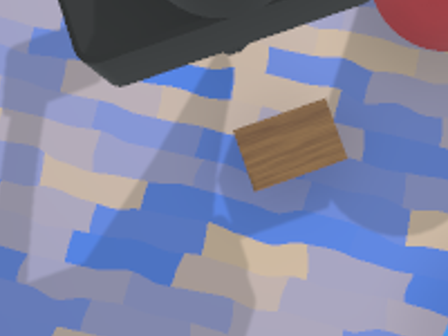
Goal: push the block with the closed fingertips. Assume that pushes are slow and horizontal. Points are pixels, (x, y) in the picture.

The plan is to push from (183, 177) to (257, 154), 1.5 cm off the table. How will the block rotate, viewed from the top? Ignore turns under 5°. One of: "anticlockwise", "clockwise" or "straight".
straight
